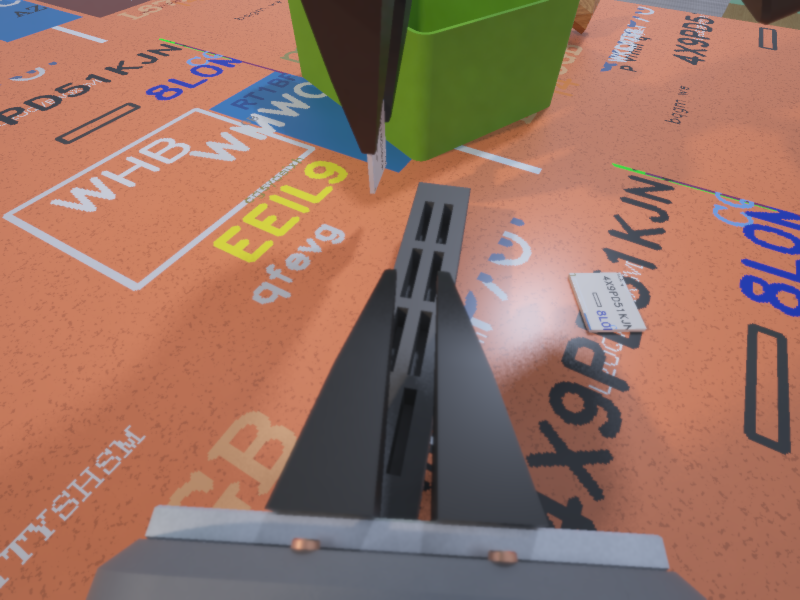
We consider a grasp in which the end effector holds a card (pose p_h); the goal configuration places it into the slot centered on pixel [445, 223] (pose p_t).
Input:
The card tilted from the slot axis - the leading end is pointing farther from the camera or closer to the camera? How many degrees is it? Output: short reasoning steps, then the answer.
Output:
If it were straight, the card would be seen about 55° from end-on
It's seen about 55° from end-on
Its upper end leans 55 - 55 = 0°
Final answer: 0 degrees
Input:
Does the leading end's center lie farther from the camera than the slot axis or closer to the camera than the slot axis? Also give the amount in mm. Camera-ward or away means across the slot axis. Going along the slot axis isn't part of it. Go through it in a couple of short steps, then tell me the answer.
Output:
Leading end at (378, 178), slot at (445, 223)
Gap along the axis ≈ 0.1 mm
Pushed straight in, it lands at (378, 178)
Its miss has a component of 43.2 px farther from the camera
Scale that way ≈ 1.39 px/mm
Offset = 43.2 / 1.39 = 31.1 mm
Final answer: Farther, 31.1 mm
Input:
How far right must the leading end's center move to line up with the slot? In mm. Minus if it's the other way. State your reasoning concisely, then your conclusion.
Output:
Leading end at (378, 178), slot at (445, 223)
Gap along the axis ≈ 0.1 mm
Pushed straight in, it lands at (378, 178)
Its miss has a component of 66.9 px left
Scale that way ≈ 2.21 px/mm
Offset = 66.9 / 2.21 = 30.3 mm
Final answer: 30.3
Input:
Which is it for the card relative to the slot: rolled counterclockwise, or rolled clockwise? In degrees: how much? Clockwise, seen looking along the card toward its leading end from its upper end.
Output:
0 degrees
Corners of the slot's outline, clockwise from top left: (444, 203), (453, 204), (445, 244), (435, 243)
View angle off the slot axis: 49 degrees
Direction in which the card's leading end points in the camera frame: [-0.01, 0.62, 0.78]
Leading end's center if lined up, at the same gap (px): (445, 222)
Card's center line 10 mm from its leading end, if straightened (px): (377, 159)
